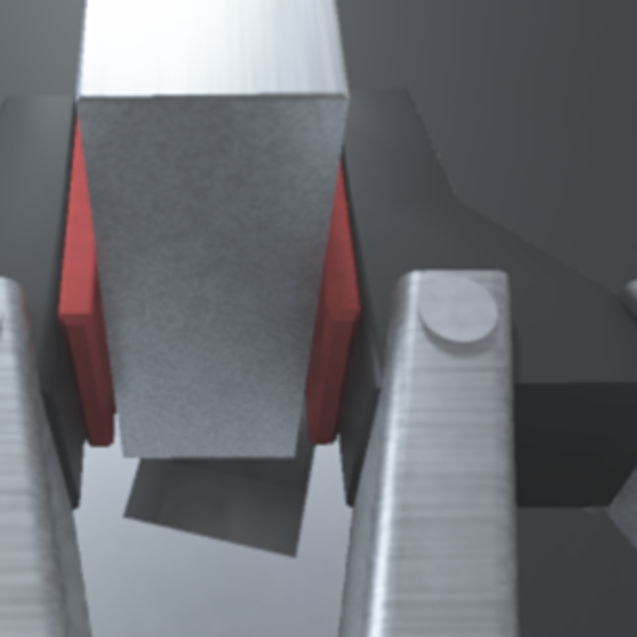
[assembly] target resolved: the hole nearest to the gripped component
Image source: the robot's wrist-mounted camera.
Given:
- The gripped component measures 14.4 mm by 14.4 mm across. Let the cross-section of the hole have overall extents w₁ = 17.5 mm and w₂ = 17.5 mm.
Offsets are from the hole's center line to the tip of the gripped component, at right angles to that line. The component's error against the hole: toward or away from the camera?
Toward
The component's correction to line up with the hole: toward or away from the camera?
Away
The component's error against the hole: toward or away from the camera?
Toward
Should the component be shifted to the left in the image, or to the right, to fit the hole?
It should be shifted to the right.
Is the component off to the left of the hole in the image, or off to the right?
It's off to the left.
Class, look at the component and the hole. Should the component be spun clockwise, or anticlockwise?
clockwise
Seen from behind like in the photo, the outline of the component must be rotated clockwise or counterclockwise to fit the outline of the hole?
clockwise
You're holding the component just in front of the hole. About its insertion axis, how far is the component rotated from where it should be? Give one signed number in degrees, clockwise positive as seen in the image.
-13.9°
